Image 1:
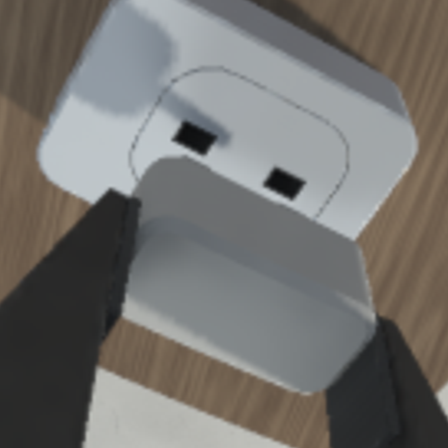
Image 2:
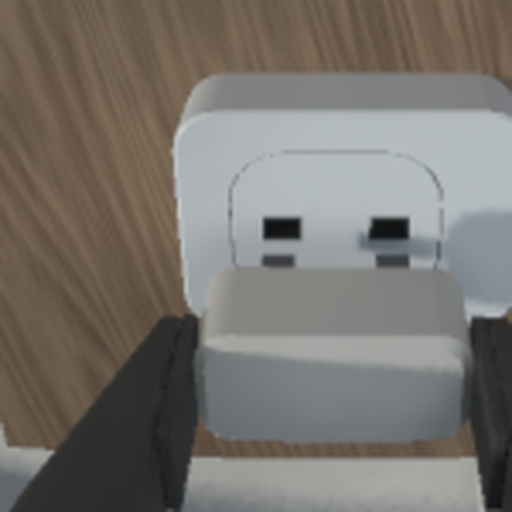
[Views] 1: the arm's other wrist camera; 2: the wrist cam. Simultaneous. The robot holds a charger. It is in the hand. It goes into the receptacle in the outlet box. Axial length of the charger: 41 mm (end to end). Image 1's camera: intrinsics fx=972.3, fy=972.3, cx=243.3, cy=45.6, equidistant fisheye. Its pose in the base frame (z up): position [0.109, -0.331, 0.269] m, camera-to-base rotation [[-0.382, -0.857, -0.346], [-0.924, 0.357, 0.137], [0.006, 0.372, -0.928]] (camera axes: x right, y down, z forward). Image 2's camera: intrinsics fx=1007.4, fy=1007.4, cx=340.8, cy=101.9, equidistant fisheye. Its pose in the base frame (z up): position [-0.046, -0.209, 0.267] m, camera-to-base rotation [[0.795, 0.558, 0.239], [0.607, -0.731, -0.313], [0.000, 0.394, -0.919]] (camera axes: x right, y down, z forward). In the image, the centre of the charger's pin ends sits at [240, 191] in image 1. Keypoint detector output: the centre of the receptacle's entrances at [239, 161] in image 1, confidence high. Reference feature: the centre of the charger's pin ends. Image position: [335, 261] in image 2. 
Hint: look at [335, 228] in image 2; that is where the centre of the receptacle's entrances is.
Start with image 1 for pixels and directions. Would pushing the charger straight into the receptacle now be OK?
Yes. It's lined up and straight, so slide it straight in.
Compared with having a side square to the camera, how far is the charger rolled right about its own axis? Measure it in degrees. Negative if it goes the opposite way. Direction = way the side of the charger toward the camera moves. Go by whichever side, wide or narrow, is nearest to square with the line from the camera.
+31
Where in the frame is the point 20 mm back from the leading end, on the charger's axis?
[240, 246]
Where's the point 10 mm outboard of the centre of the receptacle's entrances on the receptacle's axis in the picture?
[239, 185]
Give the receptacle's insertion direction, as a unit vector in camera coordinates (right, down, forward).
[-0.01, -0.37, 0.93]
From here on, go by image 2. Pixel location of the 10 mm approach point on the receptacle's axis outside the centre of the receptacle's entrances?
[335, 254]
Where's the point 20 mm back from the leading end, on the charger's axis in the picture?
[334, 321]
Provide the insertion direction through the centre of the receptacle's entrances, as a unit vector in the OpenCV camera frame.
[0.00, -0.39, 0.92]
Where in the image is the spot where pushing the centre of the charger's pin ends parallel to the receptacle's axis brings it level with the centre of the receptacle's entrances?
[335, 228]
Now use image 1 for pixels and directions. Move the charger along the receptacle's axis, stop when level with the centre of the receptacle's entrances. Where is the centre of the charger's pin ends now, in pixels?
[239, 161]
